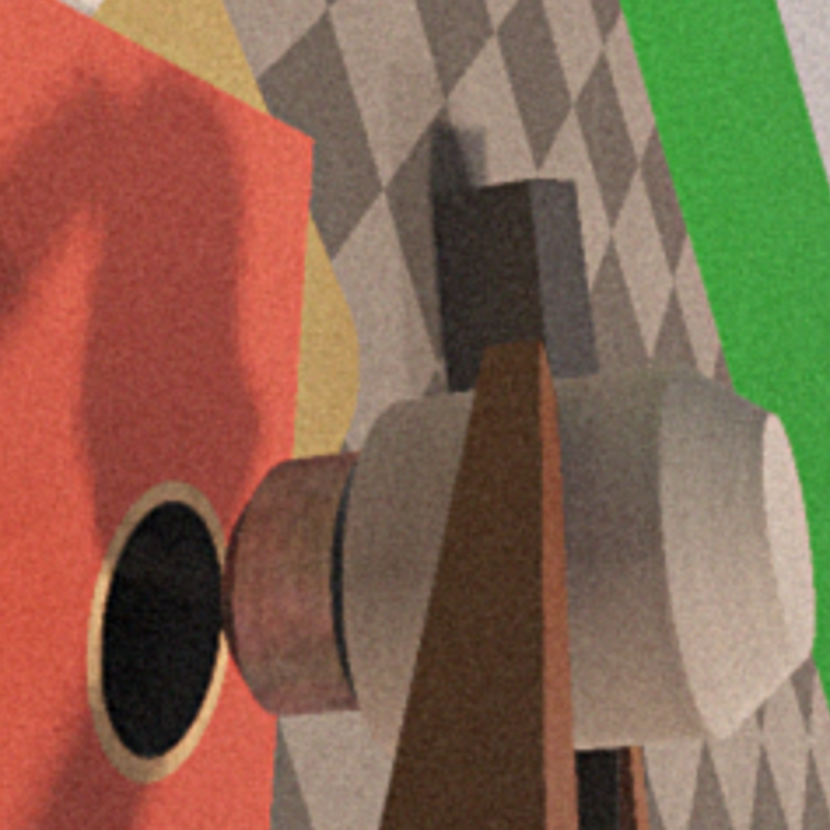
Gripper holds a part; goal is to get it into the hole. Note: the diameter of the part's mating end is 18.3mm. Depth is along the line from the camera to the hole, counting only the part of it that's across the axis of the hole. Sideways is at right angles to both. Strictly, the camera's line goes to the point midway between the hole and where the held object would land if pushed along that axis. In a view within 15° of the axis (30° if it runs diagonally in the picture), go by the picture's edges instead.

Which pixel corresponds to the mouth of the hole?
(164, 624)

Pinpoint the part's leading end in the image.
(257, 585)

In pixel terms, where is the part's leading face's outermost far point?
(292, 582)

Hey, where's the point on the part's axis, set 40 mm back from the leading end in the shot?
(705, 539)

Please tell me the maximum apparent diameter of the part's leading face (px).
178 px

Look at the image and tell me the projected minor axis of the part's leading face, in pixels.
71 px

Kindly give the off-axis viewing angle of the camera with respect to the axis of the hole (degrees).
55.7°

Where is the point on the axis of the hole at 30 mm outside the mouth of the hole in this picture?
(471, 597)

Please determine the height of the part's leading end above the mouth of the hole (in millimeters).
11 mm

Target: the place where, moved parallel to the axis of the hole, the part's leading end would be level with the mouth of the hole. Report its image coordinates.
(147, 595)

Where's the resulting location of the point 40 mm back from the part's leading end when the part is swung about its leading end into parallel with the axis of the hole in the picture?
(698, 544)

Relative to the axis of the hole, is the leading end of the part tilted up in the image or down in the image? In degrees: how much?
down, 0.4°

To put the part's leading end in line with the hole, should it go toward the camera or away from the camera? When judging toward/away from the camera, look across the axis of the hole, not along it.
away

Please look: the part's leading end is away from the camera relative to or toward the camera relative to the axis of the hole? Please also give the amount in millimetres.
toward, 3 mm

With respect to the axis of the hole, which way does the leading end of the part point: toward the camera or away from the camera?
toward

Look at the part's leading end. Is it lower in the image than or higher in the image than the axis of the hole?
higher
